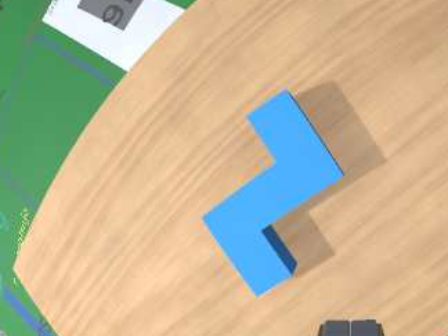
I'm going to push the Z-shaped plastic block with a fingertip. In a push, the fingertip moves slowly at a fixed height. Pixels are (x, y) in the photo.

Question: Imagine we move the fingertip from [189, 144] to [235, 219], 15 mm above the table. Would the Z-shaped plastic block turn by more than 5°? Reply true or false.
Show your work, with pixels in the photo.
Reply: In the photo, it goes mostly down.
The center of mass is at [272, 194].
The push's line passes left of the center of mass.
Pushing down, left of the center of mass, turns it counterclockwise.
Answer: true
